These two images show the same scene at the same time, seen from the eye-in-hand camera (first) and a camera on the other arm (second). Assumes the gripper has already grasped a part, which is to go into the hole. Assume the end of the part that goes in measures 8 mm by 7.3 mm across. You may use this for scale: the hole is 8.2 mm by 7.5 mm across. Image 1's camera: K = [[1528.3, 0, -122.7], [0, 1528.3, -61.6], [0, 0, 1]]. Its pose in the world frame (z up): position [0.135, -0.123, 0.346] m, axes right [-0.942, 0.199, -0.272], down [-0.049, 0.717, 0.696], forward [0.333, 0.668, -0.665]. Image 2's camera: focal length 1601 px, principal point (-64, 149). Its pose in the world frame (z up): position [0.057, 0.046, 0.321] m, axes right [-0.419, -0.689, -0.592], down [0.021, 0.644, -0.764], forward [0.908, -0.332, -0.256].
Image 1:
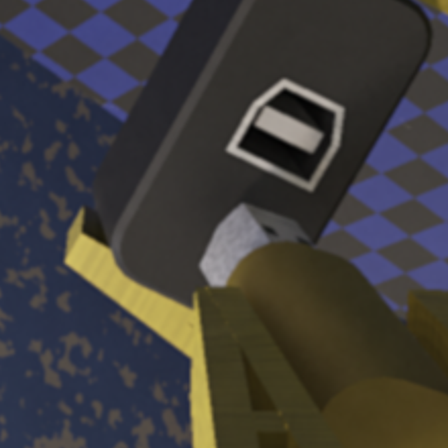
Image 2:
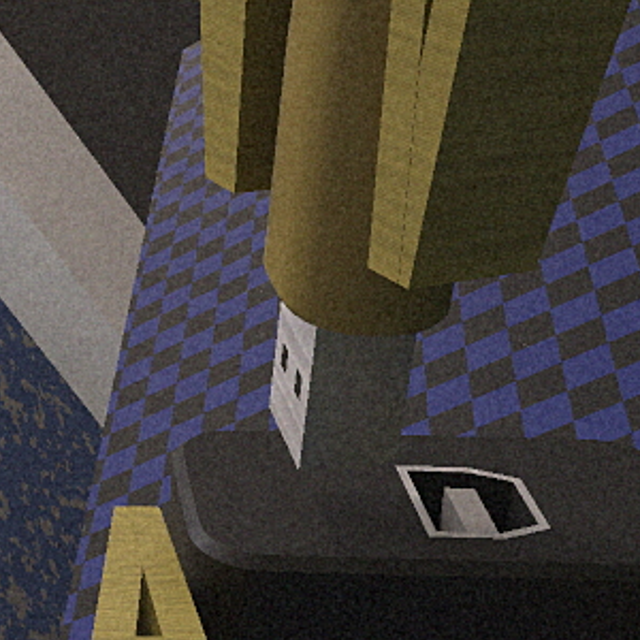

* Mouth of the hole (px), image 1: (291, 132)
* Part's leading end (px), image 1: (252, 244)
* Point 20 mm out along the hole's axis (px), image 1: (350, 210)
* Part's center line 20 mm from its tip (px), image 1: (323, 348)
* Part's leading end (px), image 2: (333, 439)
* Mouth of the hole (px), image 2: (473, 501)
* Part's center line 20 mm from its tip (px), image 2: (368, 182)
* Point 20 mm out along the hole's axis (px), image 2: (509, 244)
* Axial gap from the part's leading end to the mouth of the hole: 4.9 mm
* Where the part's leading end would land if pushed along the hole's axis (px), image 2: (327, 500)
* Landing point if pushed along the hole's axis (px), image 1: (241, 224)

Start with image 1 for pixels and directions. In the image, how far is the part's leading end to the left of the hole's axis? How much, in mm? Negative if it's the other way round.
4.4

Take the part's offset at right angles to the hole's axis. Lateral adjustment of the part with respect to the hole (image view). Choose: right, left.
Right

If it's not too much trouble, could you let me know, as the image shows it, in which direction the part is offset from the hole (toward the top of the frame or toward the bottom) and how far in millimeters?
Toward the bottom of the frame, 9.5 mm

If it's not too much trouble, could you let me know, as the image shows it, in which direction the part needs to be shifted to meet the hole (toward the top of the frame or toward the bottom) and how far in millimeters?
Toward the top of the frame, 9.5 mm

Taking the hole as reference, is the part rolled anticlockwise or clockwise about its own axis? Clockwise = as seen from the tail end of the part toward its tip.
Anticlockwise

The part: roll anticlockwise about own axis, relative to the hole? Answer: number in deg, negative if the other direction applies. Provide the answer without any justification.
5

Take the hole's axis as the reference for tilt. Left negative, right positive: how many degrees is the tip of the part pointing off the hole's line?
-4°

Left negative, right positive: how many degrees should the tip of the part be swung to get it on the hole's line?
4°

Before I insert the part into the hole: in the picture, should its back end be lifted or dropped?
Lifted

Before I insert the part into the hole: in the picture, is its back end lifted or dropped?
Dropped
